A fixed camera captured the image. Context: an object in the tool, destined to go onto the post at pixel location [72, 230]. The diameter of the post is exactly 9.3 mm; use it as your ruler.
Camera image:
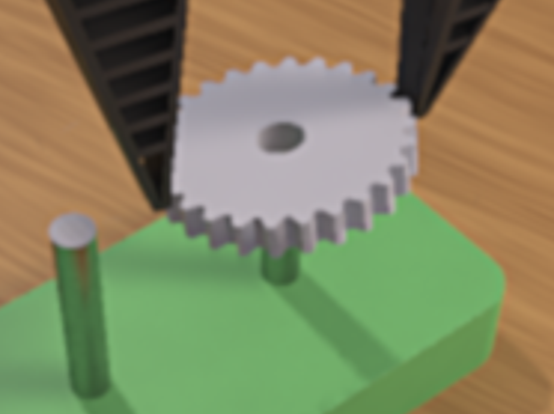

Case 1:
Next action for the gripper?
Swing the object's rear end 7° to the right and 6° toward the viewer, pivoting on its leading end. Move the object 42.4 mm to the left and 8.0 mm toward the viewer. Then push it straight on.
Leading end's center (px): [284, 167]
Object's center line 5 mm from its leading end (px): [281, 147]
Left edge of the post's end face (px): [49, 231]
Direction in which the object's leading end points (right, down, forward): [0.15, 0.67, 0.73]
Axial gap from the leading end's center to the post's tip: 7.0 mm
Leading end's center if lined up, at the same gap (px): [69, 205]
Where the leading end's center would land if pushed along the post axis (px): [283, 193]
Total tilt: 9°
